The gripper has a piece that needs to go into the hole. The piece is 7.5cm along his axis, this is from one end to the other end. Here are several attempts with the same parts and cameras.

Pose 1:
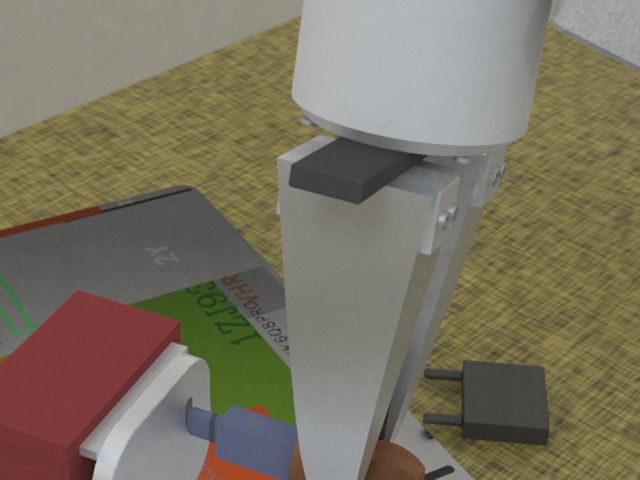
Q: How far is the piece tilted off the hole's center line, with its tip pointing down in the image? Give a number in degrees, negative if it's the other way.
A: 0

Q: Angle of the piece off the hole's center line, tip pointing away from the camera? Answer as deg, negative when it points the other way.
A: 0

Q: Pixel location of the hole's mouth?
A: x=189, y=412

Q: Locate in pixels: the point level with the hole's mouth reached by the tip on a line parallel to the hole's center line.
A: x=189, y=419

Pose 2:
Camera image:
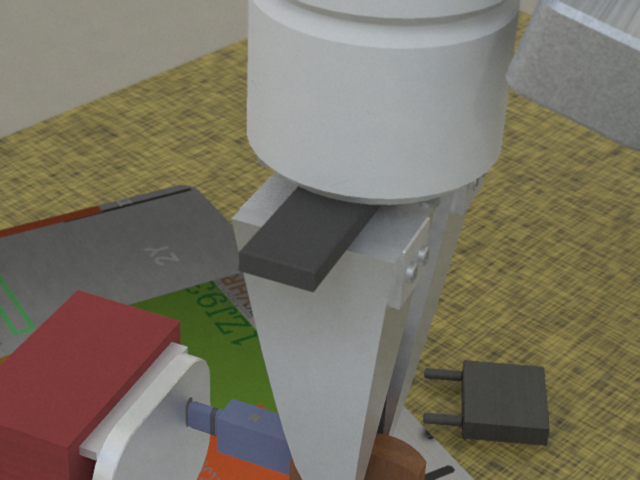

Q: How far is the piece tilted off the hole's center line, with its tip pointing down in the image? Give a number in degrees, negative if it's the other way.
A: 0

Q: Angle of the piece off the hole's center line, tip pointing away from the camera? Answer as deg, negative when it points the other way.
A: 0

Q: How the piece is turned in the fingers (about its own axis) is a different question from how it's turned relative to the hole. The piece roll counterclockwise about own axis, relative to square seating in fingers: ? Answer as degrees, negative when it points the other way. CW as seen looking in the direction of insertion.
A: 0

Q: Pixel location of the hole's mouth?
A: x=189, y=412

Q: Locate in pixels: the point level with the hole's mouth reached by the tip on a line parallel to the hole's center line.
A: x=188, y=413

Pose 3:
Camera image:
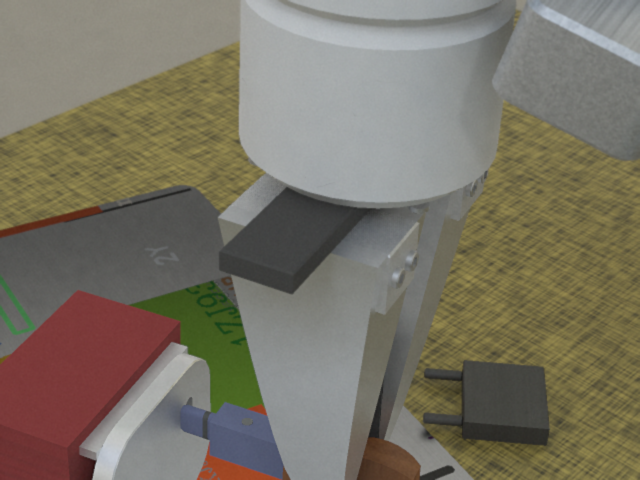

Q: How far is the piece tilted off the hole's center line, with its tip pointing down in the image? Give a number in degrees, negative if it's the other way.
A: 0

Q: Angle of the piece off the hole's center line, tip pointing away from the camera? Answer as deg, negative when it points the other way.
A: 0

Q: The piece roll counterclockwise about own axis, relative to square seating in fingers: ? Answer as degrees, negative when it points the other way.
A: 0

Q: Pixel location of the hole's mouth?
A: x=189, y=412

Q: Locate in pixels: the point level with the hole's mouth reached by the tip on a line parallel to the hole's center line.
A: x=182, y=417

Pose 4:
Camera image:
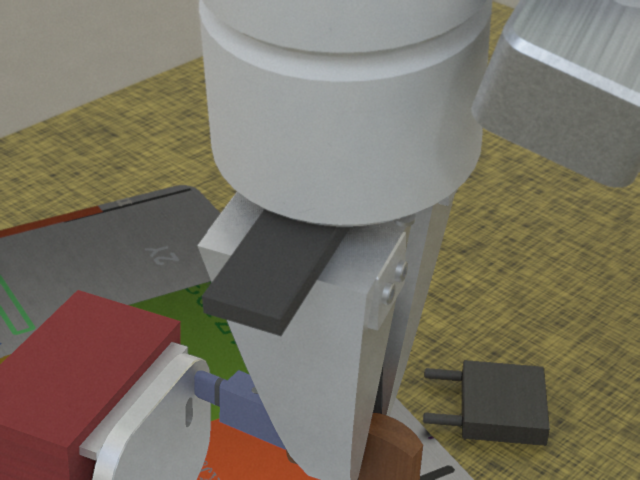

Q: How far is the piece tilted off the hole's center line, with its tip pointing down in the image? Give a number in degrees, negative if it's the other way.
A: -4

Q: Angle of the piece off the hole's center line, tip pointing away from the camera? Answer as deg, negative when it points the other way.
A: 6

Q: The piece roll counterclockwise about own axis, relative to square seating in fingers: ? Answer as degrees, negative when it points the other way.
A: -11

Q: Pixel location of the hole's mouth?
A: x=189, y=412

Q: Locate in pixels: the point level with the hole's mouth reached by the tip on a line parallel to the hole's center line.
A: x=196, y=382
